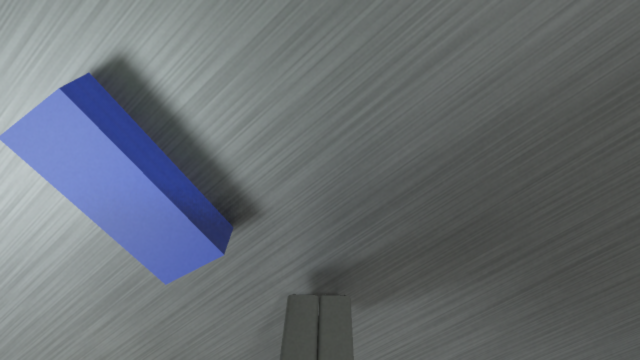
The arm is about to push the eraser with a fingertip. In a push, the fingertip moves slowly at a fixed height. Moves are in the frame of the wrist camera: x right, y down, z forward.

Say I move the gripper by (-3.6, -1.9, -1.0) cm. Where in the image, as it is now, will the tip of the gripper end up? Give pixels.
(184, 250)

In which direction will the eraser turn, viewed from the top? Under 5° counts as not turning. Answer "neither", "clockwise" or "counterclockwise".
clockwise
